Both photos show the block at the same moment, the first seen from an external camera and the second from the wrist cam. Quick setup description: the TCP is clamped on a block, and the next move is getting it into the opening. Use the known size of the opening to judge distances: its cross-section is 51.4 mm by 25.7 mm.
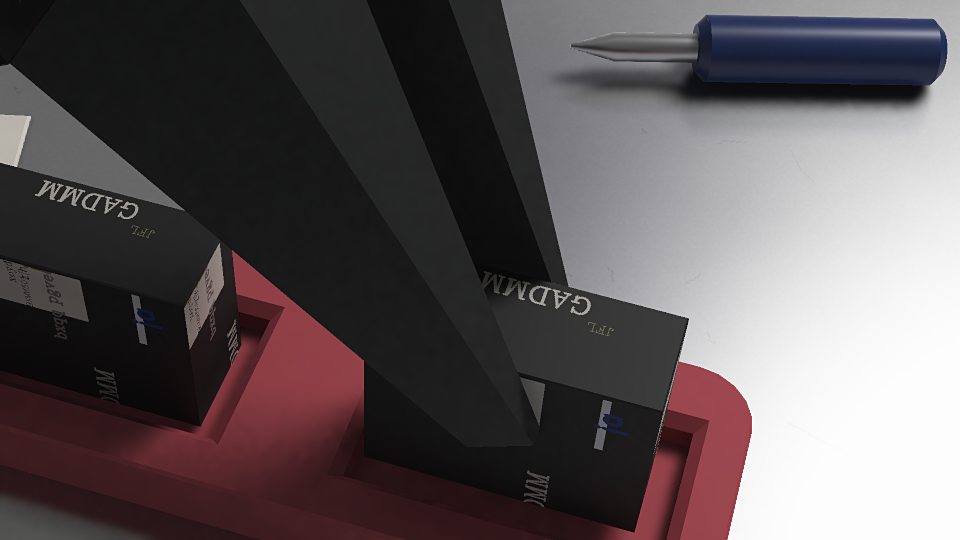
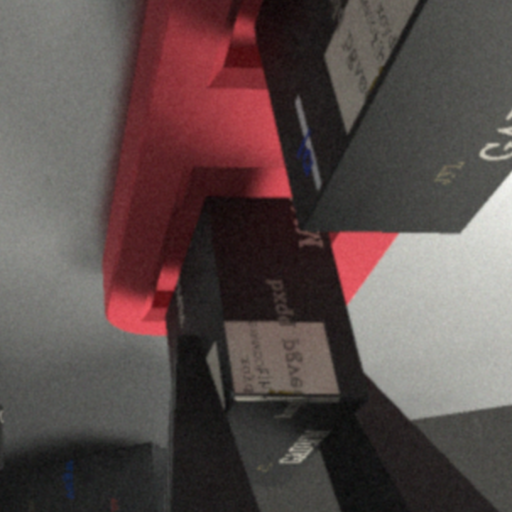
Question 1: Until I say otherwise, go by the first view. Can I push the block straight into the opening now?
Yes. It's lined up and straight, so guide it straight in.

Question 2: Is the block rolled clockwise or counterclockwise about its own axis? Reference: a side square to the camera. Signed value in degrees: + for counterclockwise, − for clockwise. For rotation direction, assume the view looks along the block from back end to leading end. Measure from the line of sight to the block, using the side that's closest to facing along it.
-10
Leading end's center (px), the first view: [513, 449]
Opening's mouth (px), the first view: [521, 447]
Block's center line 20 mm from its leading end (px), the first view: [522, 373]
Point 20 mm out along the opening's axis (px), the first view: [531, 372]
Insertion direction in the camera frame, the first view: [-0.05, 0.65, 0.76]
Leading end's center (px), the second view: [232, 263]
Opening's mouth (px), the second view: [241, 256]
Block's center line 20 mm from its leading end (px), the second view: [251, 373]
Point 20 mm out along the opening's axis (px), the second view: [260, 364]
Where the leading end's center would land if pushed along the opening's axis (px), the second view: [231, 253]
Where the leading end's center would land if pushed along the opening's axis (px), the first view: [512, 456]
